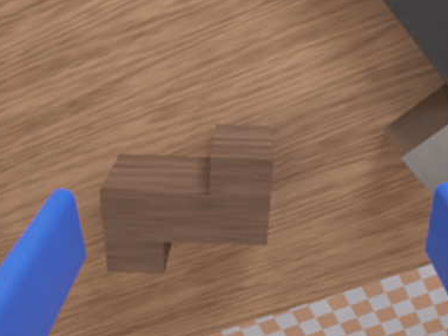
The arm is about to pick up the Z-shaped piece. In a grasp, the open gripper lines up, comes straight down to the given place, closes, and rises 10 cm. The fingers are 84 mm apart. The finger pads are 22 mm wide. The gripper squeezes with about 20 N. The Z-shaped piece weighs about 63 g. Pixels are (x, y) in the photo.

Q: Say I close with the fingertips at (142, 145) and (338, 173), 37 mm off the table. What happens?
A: The fingers miss it, and close on air.
